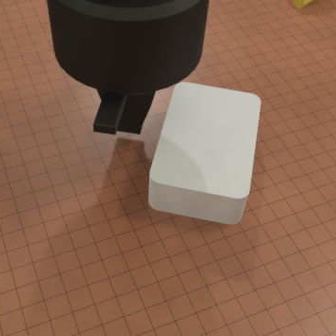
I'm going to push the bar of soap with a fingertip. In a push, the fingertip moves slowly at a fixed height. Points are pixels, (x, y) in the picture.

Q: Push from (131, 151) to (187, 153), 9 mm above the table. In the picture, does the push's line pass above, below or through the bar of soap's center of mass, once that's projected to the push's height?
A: Through it

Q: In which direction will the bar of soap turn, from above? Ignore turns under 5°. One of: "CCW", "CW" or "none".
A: none
